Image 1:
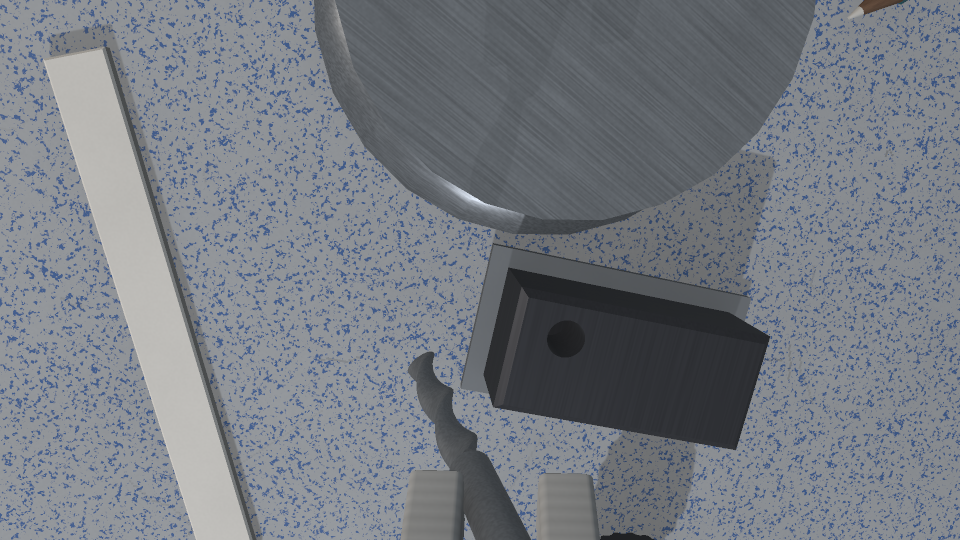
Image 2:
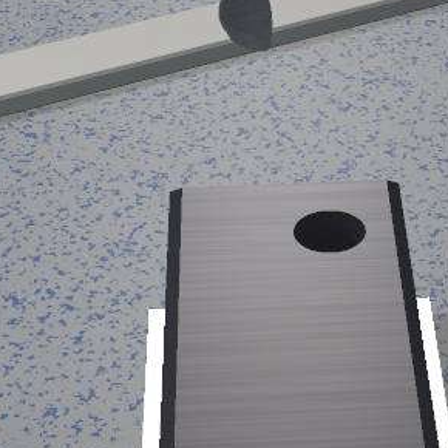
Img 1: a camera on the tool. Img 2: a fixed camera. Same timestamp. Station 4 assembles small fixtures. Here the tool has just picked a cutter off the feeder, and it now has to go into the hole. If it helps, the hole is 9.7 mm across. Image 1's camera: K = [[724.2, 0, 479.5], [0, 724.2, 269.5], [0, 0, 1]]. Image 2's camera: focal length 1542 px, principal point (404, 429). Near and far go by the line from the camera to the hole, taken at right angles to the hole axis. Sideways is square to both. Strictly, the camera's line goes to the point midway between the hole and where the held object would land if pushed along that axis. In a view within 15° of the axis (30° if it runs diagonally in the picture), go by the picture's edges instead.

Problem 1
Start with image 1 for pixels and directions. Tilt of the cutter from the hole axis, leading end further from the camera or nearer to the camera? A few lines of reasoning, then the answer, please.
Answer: Leading end at (421, 362)
50 mm back along its center line: (477, 485)
If it were straight, that would be at (425, 459)
The difference has a component of 45.8 px further from the camera
At about 5.52 px/mm, that's 45.8 / 5.52 = 8.3 mm
Its tail end leans asin(8.3 / 50) = 10° that way, so its leading end points nearer to the camera
=> Nearer
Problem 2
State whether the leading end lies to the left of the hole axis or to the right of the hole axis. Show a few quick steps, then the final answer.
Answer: Leading end at (421, 362), hole at (566, 339)
Gap along the axis ≈ 9.6 mm
Pushed straight in, it lands at (420, 350)
Its miss has a component of 140.0 px to the left
Scale that way ≈ 4.04 px/mm
Offset = 140.0 / 4.04 = 34.7 mm
=> Left
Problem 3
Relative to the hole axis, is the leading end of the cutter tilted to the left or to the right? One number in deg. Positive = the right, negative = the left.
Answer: -7
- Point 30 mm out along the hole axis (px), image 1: (596, 380)
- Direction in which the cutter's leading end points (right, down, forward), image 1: [-0.27, -0.30, 0.92]
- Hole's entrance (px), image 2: (329, 231)
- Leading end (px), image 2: (248, 39)
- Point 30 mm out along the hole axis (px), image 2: (324, 25)
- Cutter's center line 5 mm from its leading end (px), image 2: (244, 12)
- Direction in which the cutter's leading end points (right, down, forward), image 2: [0.04, 0.58, 0.81]
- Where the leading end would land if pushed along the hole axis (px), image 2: (252, 97)
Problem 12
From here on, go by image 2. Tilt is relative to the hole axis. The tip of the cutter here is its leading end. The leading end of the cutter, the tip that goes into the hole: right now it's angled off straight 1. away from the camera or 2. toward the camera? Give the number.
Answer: 1
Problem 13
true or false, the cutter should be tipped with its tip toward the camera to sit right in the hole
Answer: true
